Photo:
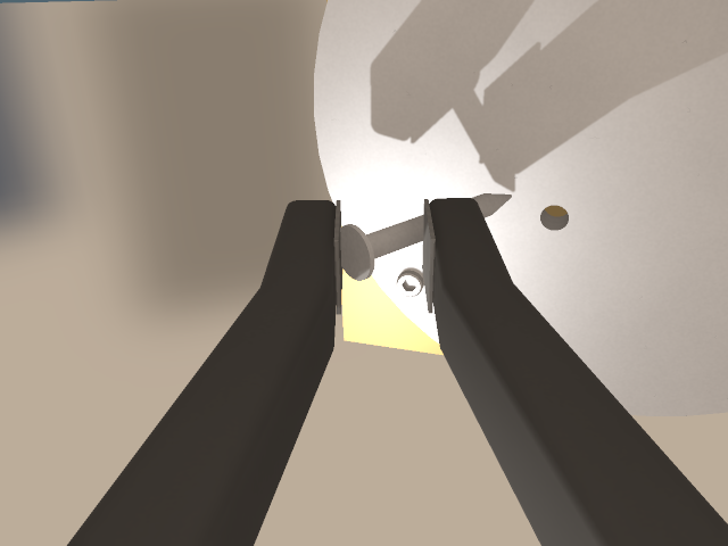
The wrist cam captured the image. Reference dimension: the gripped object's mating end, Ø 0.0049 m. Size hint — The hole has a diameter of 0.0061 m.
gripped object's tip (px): (510, 196)
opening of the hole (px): (554, 217)
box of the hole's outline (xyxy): [540, 205, 568, 230]
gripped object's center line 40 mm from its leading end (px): (367, 248)
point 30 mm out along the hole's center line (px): (540, 285)
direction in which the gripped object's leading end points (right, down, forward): [0.78, -0.30, 0.54]
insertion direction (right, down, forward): [0.29, -0.48, 0.83]
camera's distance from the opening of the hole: 17.6 cm
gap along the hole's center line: 1.3 mm
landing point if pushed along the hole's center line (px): (511, 193)
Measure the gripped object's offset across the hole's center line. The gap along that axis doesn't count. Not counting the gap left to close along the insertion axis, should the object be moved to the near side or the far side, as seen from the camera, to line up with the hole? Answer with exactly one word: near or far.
far
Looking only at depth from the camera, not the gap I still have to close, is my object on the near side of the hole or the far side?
It's on the near side.
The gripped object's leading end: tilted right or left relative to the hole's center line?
right
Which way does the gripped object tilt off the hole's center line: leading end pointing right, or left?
right
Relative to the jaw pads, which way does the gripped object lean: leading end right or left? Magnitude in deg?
right, 52°
